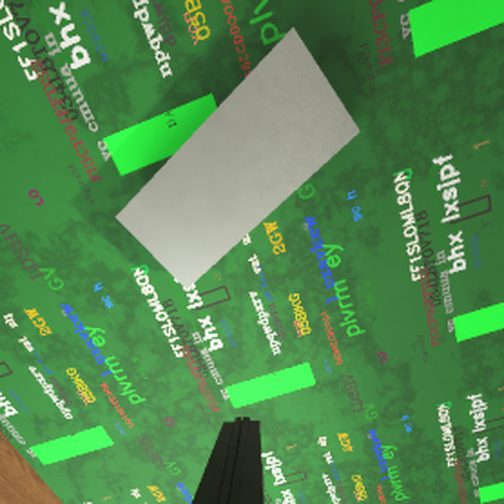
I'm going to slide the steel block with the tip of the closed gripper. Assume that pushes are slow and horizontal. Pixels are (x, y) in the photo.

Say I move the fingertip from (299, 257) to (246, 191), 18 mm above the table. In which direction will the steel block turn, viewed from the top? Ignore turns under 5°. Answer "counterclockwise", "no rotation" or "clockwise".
no rotation
